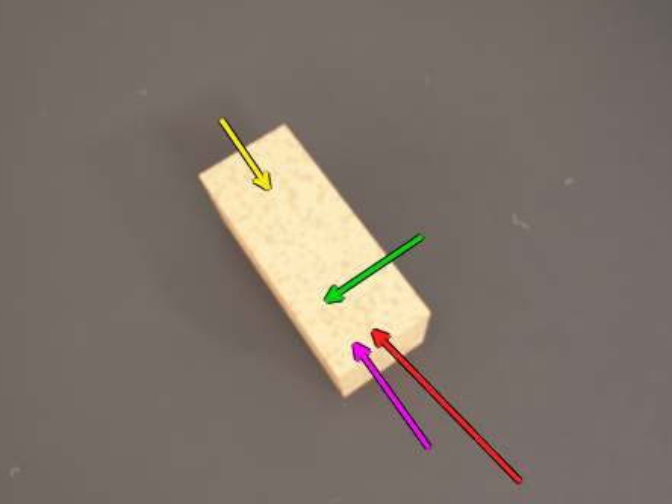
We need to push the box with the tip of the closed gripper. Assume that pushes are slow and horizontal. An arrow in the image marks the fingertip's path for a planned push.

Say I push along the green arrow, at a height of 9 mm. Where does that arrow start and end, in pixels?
From (420, 237) to (327, 299)

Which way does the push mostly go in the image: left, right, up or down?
left

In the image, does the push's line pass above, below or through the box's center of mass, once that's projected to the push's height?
Below it

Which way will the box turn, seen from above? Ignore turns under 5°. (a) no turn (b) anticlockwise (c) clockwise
c
